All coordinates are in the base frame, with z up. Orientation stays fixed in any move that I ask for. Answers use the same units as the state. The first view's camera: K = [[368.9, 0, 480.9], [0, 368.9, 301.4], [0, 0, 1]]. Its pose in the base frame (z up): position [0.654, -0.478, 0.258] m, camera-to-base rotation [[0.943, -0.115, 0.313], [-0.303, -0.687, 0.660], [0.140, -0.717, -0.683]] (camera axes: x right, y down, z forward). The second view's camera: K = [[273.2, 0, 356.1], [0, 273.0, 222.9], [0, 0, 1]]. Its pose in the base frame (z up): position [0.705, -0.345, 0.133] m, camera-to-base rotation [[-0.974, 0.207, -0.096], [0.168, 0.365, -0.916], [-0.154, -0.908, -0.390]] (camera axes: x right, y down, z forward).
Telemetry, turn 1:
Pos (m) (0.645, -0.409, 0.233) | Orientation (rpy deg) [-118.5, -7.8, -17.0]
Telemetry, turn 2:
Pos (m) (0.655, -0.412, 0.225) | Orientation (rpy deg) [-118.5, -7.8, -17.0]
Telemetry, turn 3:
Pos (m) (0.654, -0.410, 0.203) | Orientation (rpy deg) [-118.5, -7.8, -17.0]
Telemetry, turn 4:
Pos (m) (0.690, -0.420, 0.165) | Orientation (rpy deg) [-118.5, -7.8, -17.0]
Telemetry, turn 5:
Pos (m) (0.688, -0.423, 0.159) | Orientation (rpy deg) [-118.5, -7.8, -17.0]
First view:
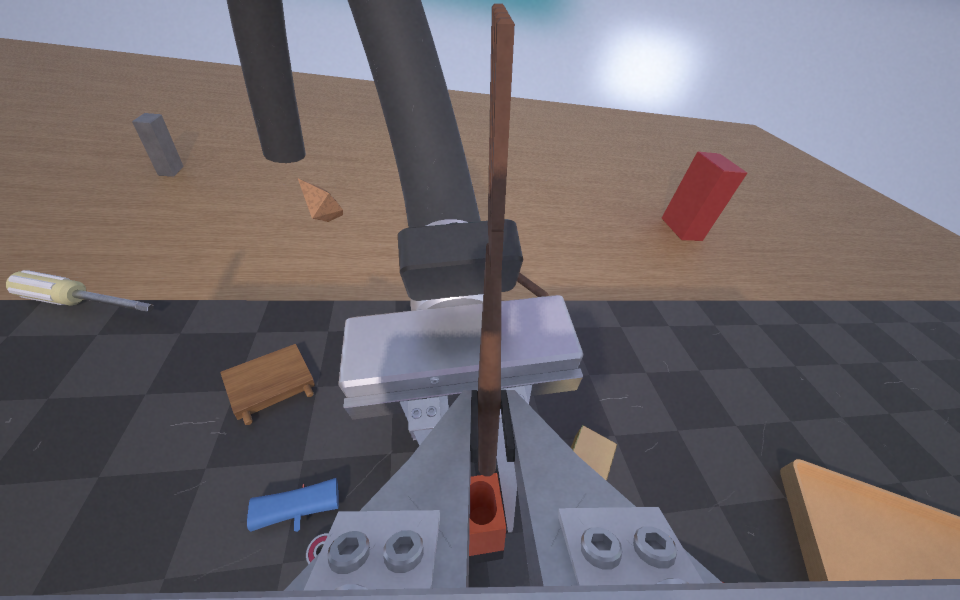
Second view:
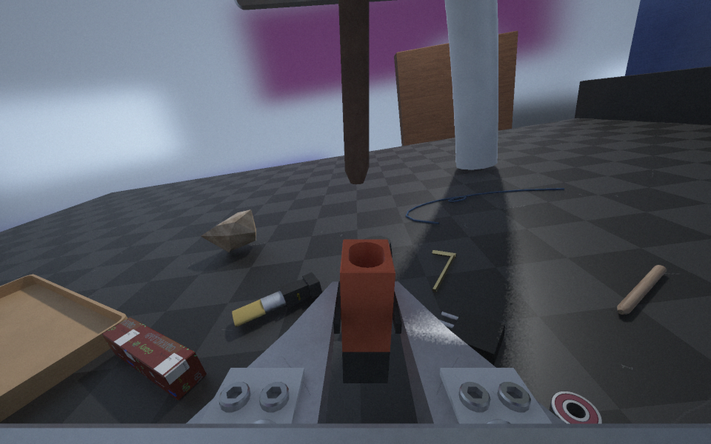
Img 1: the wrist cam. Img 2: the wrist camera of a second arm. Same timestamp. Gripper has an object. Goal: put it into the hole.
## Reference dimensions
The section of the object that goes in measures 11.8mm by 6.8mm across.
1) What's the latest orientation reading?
[-118.5, -7.8, -17.0]
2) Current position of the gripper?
(0.688, -0.423, 0.159)
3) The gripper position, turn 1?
(0.645, -0.409, 0.233)
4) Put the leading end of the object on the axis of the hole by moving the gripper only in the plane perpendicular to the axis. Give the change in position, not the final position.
(-0.004, -0.003, 0.000)
